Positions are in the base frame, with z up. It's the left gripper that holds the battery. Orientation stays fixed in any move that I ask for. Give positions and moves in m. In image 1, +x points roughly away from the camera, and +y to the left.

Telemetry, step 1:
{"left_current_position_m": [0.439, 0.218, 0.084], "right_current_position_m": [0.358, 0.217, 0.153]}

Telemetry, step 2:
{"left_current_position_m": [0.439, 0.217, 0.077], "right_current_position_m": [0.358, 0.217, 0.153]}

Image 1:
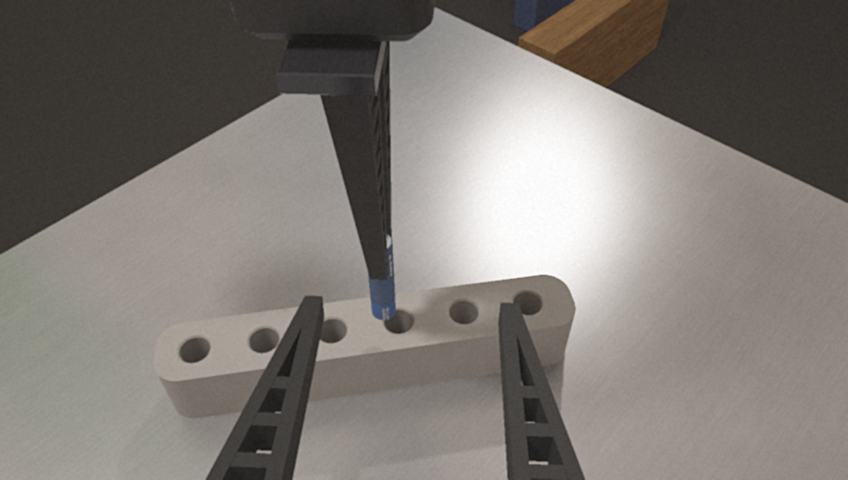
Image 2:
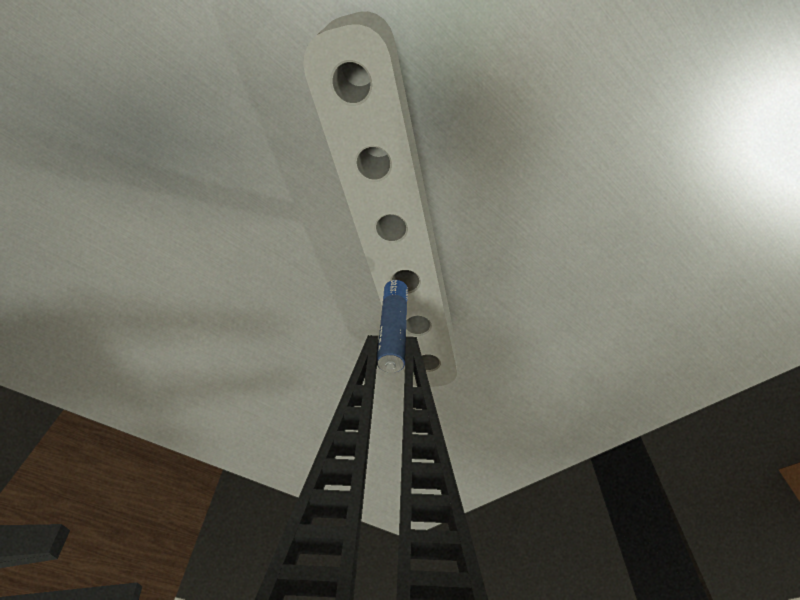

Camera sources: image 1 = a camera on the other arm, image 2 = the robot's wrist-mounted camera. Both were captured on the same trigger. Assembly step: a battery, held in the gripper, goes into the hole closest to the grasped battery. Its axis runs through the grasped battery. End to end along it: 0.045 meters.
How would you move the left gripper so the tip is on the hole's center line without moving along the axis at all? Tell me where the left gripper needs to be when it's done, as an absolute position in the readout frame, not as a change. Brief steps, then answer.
Now at [0.439, 0.217, 0.077]
Move by [0.003, -0.006, 0.000]
x: 0.439 + 0.003 = 0.442
y: 0.217 - 0.006 = 0.211
z: 0.077 + 0.000 = 0.077
Answer: [0.442, 0.211, 0.077]
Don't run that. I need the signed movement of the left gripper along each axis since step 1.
[0.000, -0.001, -0.007]
